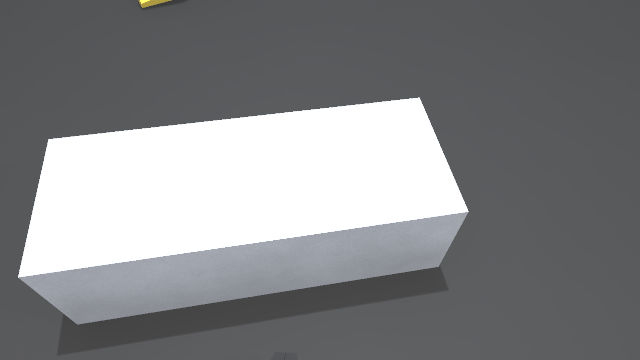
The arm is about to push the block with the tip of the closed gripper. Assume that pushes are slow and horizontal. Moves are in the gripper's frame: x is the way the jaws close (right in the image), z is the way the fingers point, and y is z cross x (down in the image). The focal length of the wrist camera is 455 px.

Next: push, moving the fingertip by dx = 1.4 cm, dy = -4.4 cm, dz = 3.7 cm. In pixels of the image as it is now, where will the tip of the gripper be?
[329, 221]

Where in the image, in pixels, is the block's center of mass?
[254, 206]

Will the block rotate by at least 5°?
Yes
